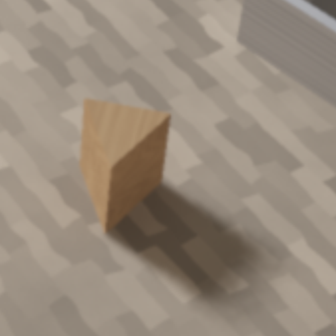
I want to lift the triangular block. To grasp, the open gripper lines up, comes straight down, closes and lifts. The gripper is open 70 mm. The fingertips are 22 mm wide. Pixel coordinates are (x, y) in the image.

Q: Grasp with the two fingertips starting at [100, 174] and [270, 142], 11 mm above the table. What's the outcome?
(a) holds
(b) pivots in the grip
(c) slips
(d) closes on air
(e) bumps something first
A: e
